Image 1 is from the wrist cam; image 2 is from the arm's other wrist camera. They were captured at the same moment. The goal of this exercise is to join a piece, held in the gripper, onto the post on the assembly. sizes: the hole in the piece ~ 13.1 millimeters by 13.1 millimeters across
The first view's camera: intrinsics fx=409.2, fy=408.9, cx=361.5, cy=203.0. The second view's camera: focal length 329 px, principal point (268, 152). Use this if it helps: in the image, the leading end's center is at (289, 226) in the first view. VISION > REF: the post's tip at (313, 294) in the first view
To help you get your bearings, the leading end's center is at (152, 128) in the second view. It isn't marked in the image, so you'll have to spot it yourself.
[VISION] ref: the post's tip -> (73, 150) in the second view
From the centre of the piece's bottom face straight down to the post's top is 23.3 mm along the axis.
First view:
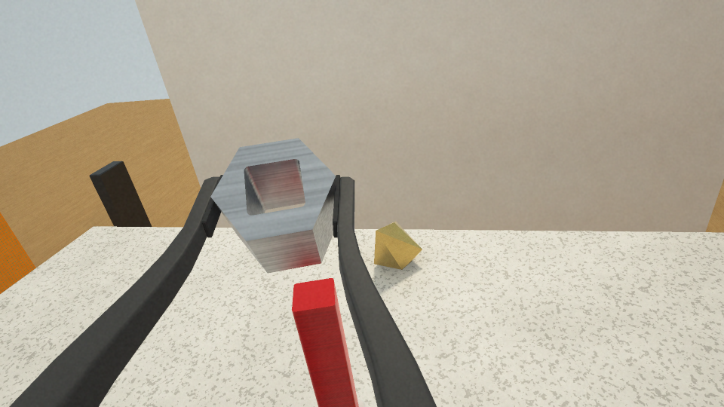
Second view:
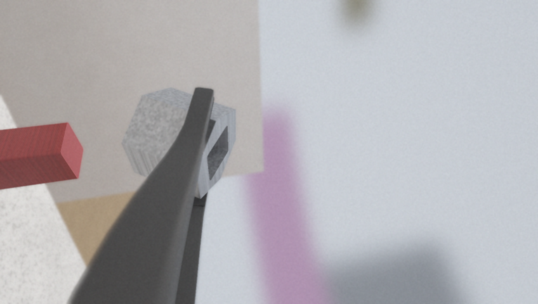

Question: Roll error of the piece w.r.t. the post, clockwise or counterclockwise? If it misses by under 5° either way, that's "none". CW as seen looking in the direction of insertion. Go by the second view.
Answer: none
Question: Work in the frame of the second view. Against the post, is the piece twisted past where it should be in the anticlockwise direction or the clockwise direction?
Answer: anticlockwise
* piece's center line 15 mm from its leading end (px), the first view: (280, 201)
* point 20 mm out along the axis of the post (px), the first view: (300, 239)
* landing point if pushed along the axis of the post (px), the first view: (305, 290)
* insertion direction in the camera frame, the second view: [-0.97, 0.14, -0.18]
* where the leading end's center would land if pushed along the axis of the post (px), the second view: (70, 138)
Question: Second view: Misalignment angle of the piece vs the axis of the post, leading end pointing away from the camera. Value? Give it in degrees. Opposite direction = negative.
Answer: 23
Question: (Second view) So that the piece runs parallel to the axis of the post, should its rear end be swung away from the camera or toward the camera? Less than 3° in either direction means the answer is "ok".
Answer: away
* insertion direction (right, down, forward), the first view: [0.12, 0.87, 0.49]
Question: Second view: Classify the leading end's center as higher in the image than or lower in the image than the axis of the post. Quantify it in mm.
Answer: 3.6 mm higher
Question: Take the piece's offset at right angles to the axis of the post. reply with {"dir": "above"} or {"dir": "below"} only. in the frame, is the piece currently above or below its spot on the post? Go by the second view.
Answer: {"dir": "above"}
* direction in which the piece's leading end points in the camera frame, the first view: [0.00, 0.46, 0.89]
